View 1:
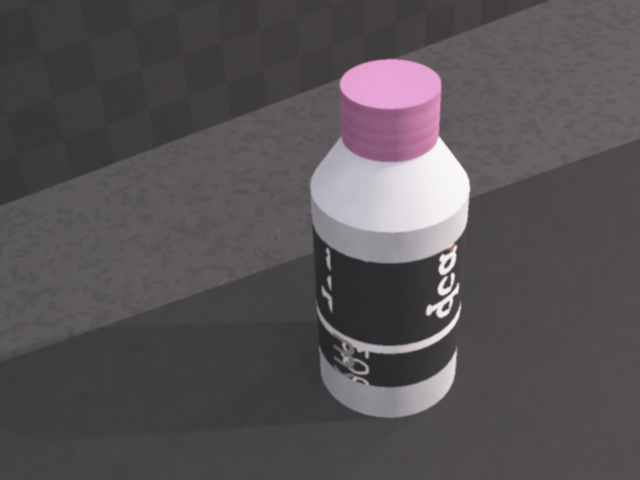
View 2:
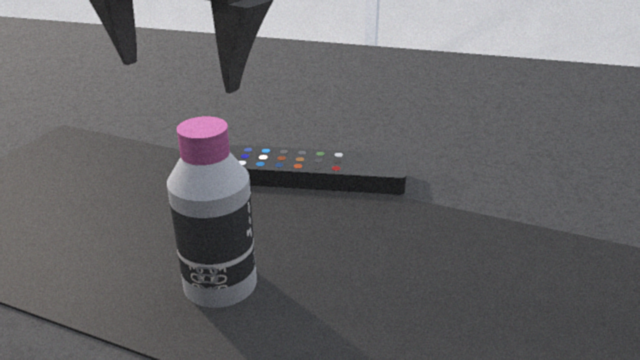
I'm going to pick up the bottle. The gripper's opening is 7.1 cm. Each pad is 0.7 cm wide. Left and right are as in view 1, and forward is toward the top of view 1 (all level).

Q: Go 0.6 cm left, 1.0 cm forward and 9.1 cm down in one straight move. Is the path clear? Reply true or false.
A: false
